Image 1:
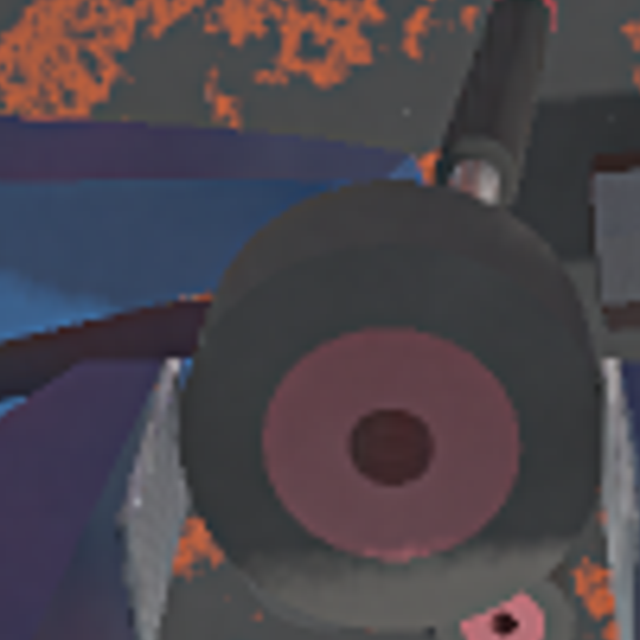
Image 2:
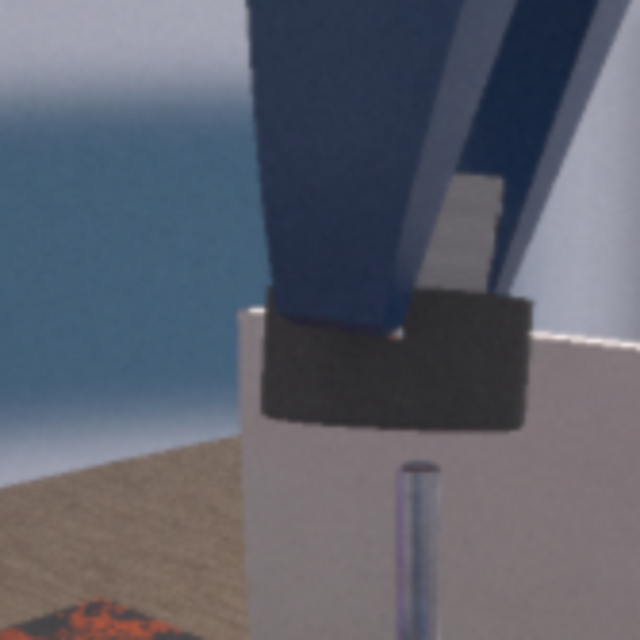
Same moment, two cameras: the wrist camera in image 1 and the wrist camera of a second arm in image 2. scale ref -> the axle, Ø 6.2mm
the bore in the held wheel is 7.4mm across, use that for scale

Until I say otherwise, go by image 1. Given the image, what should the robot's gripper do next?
Tilt the held wheel's back end 5° to the left, pivoting on its leading end. Shift the held wheel 2.5 mm to the right and 3.0 mm away from the viewer. Then guide it straight on.
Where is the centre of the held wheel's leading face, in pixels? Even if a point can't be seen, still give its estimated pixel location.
(397, 362)
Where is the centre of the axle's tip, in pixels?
(421, 372)
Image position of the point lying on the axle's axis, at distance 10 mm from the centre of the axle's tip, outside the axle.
(410, 415)
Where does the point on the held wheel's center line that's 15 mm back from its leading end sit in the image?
(392, 433)
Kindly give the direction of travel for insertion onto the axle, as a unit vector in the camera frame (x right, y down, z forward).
[-0.02, -0.31, 0.95]
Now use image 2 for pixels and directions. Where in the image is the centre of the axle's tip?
(419, 464)
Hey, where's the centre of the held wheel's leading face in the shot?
(392, 420)
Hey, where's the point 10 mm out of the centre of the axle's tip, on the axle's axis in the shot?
(420, 393)
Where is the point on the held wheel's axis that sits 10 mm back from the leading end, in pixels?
(396, 349)
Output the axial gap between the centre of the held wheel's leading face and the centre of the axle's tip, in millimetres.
6.2 mm
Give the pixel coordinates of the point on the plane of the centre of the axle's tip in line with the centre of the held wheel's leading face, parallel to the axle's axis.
(391, 464)
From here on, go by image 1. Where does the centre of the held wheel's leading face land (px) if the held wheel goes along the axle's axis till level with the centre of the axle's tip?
(405, 337)
